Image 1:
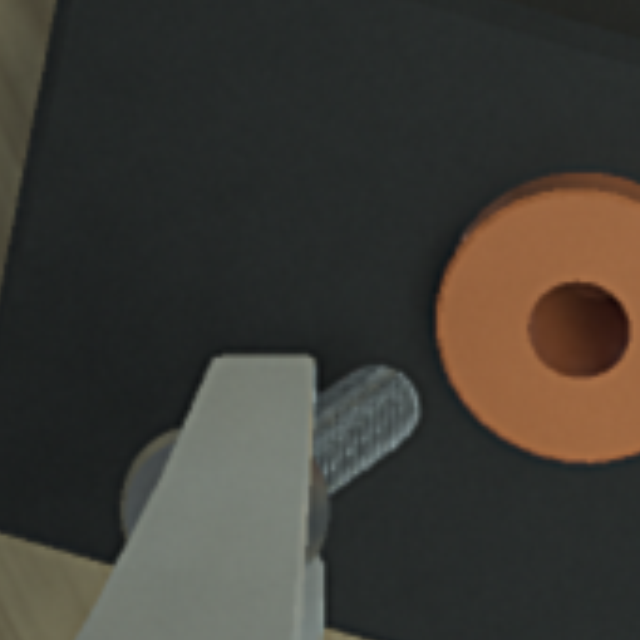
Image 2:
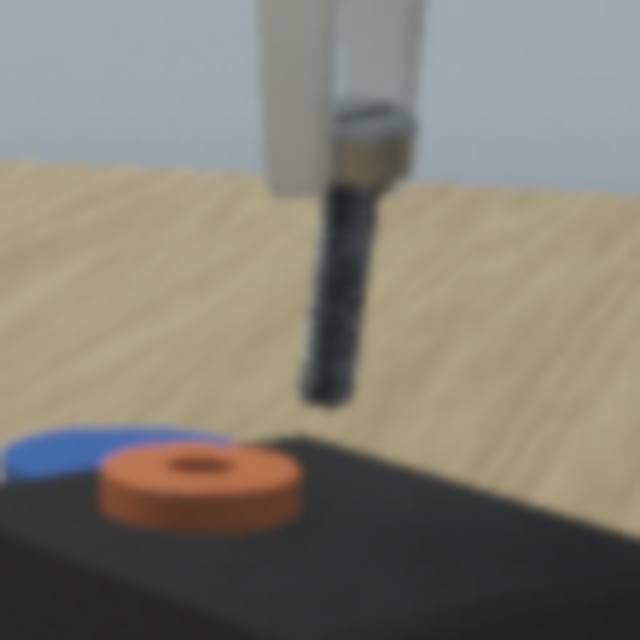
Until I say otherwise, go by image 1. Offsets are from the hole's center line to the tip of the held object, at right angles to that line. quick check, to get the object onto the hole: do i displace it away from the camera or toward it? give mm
toward the camera, 7.0 mm
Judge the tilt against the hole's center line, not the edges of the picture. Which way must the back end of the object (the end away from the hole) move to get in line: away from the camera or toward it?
Away from the camera
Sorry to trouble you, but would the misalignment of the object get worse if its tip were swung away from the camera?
Yes
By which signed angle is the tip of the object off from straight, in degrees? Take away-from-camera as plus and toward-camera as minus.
+4.5°
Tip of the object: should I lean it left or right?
Left.
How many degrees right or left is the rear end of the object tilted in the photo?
11.6° left.
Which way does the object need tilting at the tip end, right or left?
Left
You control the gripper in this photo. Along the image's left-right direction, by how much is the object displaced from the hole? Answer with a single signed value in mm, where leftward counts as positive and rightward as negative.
+11.4 mm
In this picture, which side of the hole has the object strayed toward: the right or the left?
It has strayed toward the left.
